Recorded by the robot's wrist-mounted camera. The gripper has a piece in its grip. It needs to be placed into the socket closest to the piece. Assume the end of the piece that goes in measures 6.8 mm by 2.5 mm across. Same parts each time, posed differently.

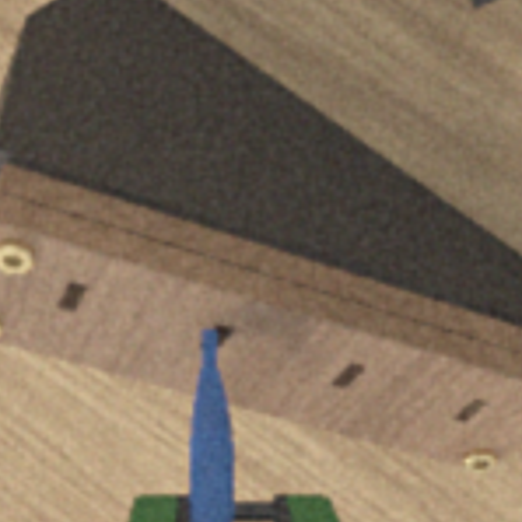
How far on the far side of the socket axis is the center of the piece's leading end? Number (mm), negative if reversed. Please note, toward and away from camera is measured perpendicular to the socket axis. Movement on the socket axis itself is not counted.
-1
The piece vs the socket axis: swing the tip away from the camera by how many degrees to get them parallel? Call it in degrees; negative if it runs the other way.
+6.4
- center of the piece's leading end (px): (208, 338)
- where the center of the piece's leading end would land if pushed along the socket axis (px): (208, 336)
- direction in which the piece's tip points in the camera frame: [0.00, -0.80, 0.60]

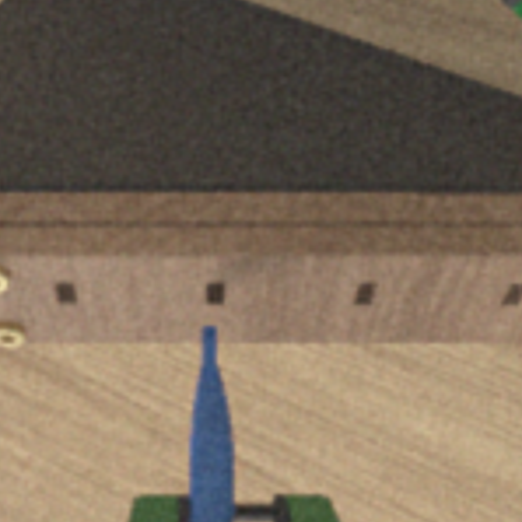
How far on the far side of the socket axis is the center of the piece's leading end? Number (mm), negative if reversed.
+1
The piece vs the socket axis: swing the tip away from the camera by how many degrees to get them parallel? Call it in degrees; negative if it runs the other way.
0.0
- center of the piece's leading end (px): (208, 335)
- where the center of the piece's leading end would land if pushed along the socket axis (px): (207, 298)
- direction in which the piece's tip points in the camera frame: [0.00, -0.82, 0.57]

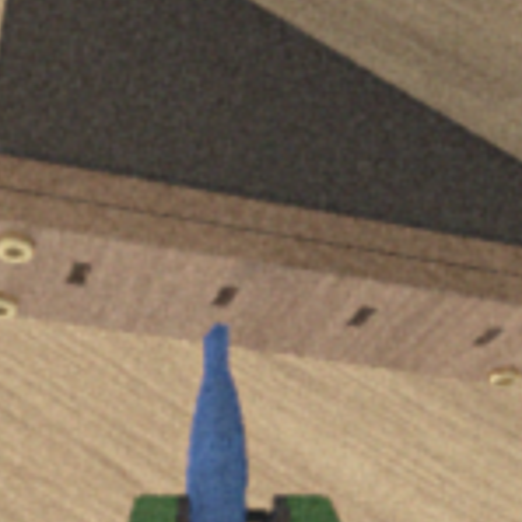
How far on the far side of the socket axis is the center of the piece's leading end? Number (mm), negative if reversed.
-3
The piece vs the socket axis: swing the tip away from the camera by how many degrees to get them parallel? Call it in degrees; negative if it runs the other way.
+3.7
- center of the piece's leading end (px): (215, 331)
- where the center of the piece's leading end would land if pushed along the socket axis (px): (215, 288)
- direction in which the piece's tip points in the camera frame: [0.02, -0.86, 0.51]
